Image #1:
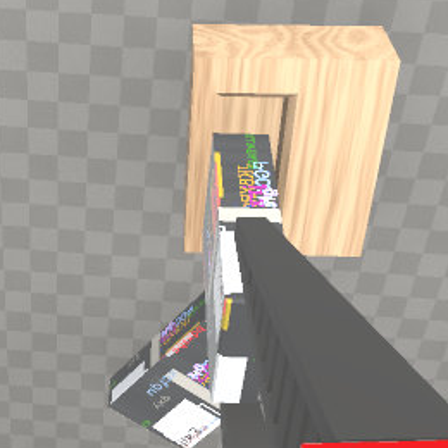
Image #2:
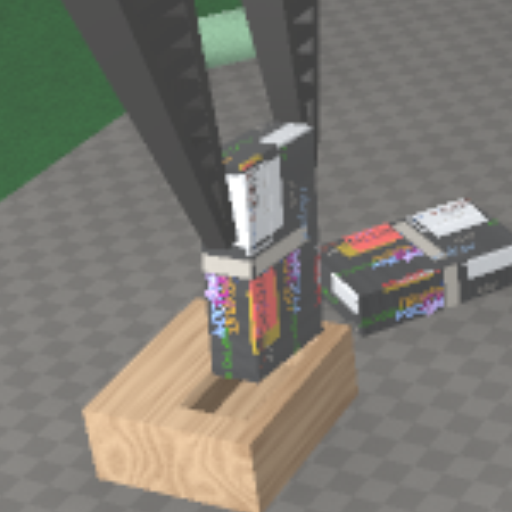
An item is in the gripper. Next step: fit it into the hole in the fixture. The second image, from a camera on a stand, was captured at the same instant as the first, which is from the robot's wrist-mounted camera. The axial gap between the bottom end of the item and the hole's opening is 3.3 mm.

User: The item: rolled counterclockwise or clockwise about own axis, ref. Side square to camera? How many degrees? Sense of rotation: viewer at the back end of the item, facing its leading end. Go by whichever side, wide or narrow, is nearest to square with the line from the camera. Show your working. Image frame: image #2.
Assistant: Across its leading end, its midline runs from [248, 350] to [290, 357]
Square to the camera, that would run from [245, 355] to [293, 352]
So it's rolled about 31° clockwise
Answer: 31 deg clockwise

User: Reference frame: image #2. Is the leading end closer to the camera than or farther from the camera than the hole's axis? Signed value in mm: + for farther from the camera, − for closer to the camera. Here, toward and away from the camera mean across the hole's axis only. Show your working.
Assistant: Image #2: leading end at [269, 353], hole at [250, 371]
Image #1: leading end at [233, 186], hole at [249, 165]
Let g be the gap along the axis, d the offset away from image #2's camera, and s the offset to the right in image #2
s ≈ 5.1 mm
In image #2 it looks 3.5 mm out along the axis: 0.84 g + 0.54 d = 3.5
In image #1 it looks 4.3 mm out along the axis: 0.51 g + 0.81 d + 0.31 s = 4.3
Solving: g = 3.4 mm, d = 1.2 mm
Answer: 1.2

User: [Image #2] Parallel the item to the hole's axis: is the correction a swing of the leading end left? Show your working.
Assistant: Leading end at [269, 353]
50 mm back along its center line: [255, 154]
If it were straight, that would be at [243, 166]
The difference has a component of 14.5 px right
At about 4.43 px/mm, that's 14.5 / 4.43 = 3.3 mm
Its back end leans asin(3.3 / 50) = 4° that way, so its leading end points left
Answer: no

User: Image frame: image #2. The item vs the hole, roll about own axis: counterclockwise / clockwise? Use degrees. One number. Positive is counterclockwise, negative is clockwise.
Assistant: -1

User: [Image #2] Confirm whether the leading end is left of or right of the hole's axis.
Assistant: right

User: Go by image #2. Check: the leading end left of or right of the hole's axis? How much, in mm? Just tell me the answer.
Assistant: 5.1 mm right

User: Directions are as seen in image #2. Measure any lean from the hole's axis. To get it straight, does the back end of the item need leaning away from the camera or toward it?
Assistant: Toward the camera

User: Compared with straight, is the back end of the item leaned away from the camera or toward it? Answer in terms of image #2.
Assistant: Away from the camera
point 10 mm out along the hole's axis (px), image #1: [252, 187]
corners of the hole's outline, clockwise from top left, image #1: [221, 99], [289, 100], [273, 225], [212, 224]
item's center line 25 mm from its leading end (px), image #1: [240, 258]
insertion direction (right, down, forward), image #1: [0.06, -0.59, 0.81]
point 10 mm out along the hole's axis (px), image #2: [245, 336]
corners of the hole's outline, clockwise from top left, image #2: [256, 329], [311, 339], [244, 415], [187, 404]
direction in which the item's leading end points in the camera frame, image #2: [0.03, 0.88, 0.47]
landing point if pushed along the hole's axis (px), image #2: [271, 365]
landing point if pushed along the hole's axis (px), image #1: [232, 179]
